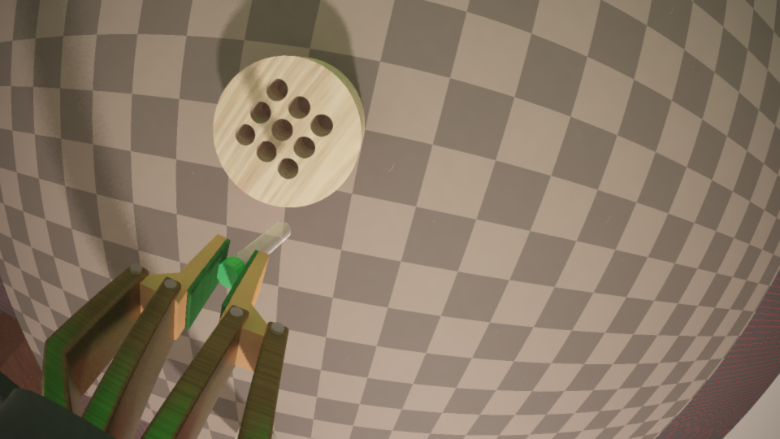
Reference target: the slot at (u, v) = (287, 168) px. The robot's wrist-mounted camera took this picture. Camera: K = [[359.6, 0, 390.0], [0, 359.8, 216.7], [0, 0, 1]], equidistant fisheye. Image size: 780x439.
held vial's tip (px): [283, 229]
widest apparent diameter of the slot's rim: 22 px
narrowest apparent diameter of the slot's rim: 20 px
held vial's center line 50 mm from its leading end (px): [236, 268]
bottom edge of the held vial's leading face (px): [284, 236]
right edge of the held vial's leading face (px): [290, 229]
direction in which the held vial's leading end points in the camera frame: [0.18, -0.33, 0.93]
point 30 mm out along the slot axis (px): [274, 184]
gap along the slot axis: 3.2 cm
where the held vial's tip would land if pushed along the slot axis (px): [296, 207]
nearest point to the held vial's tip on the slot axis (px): [273, 185]
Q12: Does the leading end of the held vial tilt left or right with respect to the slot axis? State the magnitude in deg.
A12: right, 11 degrees
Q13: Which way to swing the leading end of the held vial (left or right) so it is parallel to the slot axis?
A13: left
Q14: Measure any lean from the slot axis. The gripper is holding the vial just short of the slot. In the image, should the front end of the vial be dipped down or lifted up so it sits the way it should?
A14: up
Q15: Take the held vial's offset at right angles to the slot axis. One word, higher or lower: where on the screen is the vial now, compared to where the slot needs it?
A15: lower
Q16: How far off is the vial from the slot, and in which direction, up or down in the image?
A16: 26 mm down
